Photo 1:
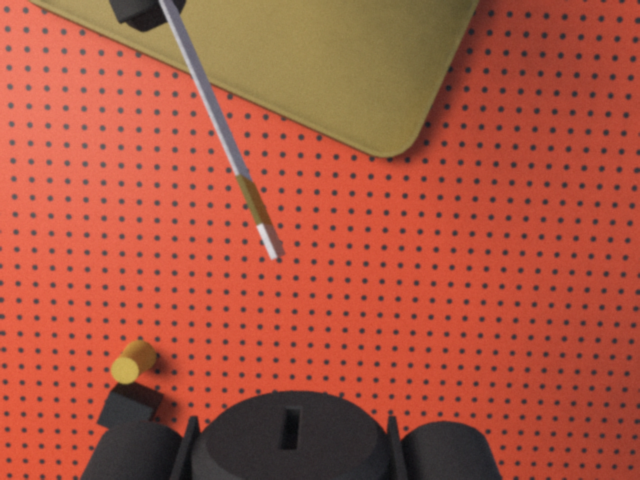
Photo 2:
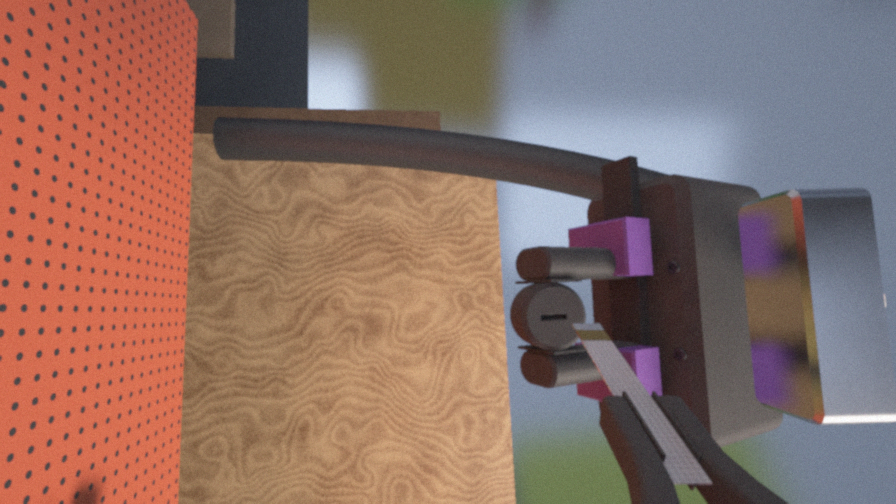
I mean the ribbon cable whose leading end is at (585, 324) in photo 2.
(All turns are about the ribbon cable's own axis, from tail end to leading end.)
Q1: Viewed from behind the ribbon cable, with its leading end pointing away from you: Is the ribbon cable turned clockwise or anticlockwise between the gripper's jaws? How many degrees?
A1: 1° clockwise

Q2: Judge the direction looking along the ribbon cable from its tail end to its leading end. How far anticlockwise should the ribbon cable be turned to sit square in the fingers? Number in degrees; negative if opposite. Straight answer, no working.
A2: 1
